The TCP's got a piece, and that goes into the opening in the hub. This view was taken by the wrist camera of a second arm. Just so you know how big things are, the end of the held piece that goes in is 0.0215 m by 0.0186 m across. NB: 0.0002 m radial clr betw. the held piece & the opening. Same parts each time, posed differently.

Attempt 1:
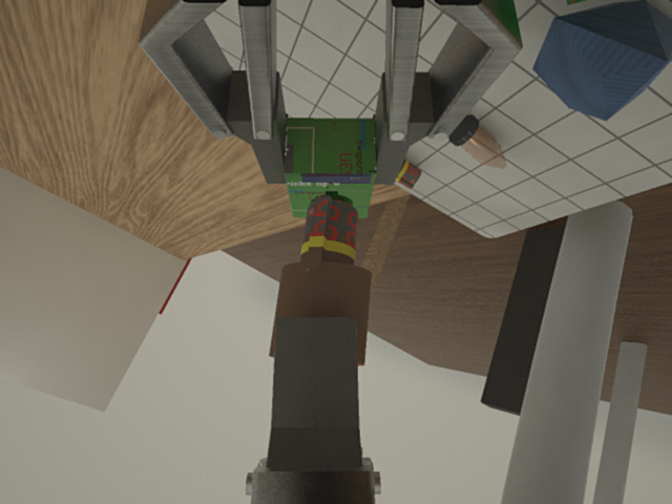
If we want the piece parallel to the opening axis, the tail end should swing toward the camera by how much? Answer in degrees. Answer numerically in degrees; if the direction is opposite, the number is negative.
-1
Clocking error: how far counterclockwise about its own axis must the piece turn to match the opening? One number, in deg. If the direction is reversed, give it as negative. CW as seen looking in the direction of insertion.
-18
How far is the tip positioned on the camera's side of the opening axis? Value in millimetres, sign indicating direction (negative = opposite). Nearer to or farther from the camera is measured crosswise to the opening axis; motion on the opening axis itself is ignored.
+30.2
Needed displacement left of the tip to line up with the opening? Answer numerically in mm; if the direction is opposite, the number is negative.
+0.5

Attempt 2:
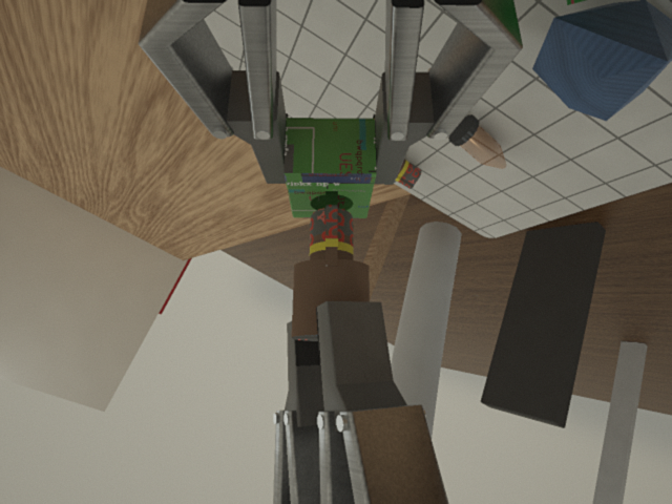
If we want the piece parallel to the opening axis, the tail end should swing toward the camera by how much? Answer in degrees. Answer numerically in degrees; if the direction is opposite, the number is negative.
0
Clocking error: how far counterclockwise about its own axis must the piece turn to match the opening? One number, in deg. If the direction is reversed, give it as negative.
0
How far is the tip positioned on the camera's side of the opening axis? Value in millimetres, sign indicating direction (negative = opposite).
0.0
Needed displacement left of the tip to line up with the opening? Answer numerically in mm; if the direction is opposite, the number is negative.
0.0

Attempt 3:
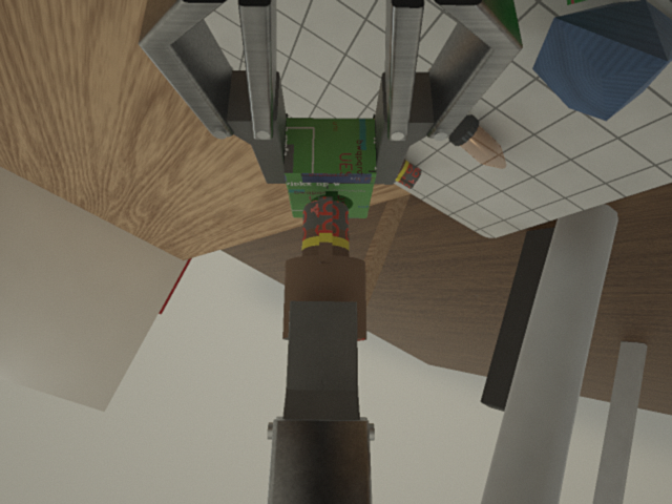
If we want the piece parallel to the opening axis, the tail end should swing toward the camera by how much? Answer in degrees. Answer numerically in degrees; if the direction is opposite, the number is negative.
+2
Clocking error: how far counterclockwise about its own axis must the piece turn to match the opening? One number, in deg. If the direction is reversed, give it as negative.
+1
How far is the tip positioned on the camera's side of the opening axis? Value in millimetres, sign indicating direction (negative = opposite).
+11.7
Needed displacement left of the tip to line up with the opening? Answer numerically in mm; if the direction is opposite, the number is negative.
-2.4

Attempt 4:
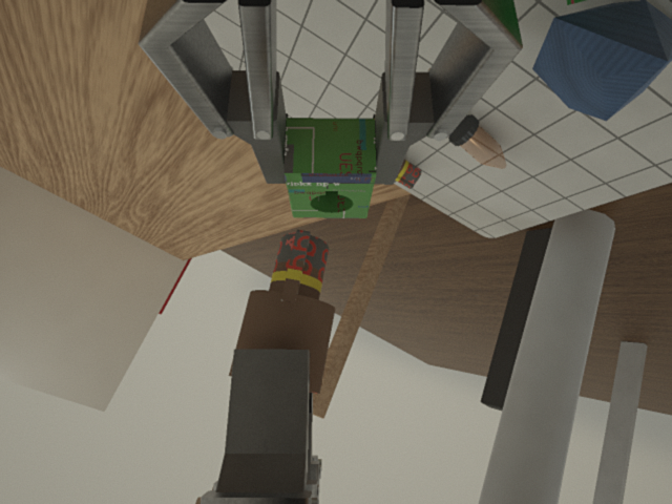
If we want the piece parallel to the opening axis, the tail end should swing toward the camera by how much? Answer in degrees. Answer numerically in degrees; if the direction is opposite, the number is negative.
-1
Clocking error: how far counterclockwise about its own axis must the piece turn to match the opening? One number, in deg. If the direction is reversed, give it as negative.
0
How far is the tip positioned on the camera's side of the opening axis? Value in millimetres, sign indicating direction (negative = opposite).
+18.1
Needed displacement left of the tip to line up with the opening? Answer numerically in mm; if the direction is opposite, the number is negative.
-10.4

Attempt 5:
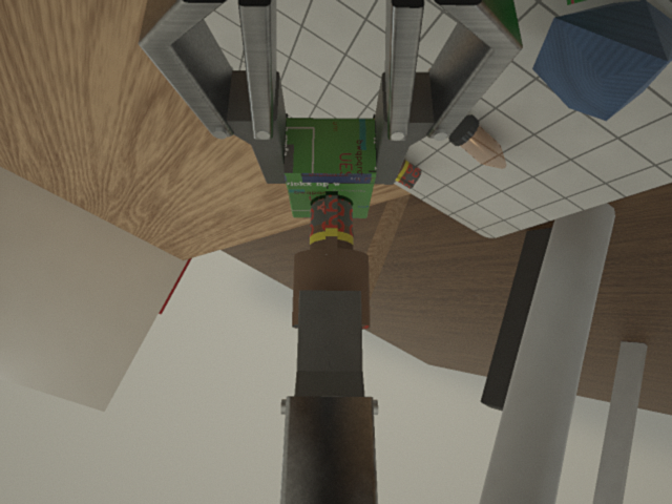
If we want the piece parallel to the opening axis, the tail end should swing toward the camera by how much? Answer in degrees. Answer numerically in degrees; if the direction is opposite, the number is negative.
0
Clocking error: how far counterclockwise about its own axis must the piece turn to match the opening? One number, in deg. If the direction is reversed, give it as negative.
0
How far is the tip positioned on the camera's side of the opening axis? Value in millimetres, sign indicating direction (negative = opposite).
0.0
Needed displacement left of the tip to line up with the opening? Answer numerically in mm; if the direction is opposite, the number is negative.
0.0

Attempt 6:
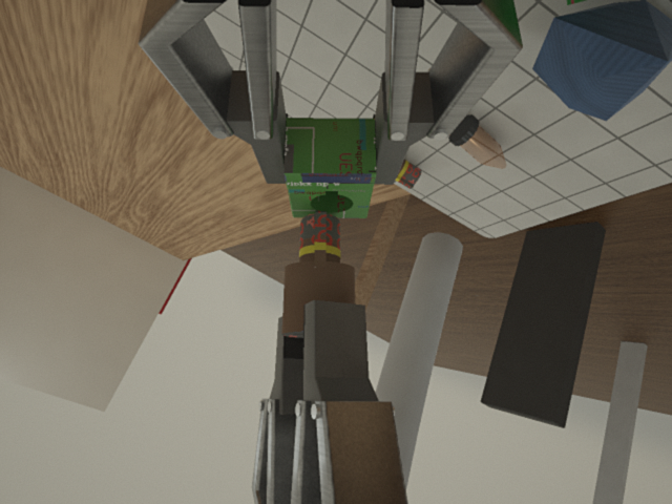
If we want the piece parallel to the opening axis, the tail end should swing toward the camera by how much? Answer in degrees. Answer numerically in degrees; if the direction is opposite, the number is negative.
0
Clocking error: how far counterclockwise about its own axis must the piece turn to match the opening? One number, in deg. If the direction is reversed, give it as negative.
+2
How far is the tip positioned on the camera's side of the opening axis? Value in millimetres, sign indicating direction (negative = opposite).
-12.1
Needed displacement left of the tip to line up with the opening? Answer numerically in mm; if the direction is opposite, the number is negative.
-5.0
